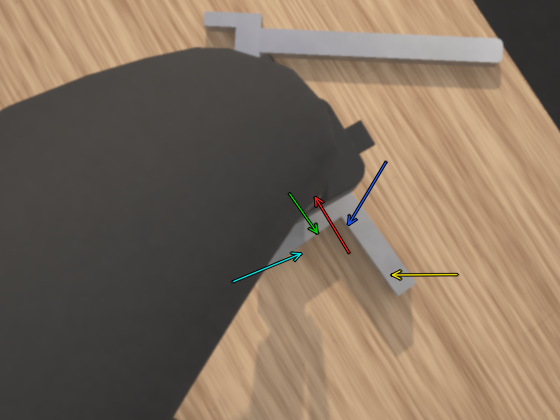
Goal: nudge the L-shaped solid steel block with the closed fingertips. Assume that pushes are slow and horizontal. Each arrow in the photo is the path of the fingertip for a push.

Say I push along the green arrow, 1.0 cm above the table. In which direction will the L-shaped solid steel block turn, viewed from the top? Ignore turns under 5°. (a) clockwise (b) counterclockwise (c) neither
b
